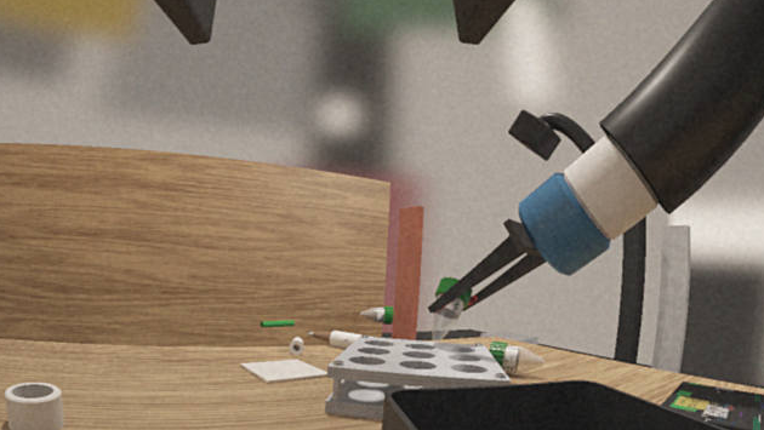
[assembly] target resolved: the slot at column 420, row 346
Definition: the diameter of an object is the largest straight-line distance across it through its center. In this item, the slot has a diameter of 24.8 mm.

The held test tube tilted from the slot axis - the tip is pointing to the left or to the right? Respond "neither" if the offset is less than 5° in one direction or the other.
Left

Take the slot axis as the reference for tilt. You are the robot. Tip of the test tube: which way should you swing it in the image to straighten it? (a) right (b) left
a

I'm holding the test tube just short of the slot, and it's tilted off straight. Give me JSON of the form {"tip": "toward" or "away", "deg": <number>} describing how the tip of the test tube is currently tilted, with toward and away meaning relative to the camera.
{"tip": "toward", "deg": 24.7}

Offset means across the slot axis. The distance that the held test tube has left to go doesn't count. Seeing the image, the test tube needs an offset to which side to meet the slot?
The left

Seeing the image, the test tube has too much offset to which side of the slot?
The right

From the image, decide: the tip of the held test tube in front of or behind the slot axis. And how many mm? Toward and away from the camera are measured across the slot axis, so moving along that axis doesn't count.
Unclear from this view: probably between 0.0 mm and 22.0 mm behind. I'd look again from closer, or from another side.
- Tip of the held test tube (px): (435, 339)
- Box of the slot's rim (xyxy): [404, 343, 435, 349]
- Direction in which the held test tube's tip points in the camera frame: [-0.43, 0.85, -0.30]
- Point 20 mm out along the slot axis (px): (422, 322)
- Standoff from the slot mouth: 4.8 mm
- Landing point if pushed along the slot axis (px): (434, 345)
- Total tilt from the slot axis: 29.7°
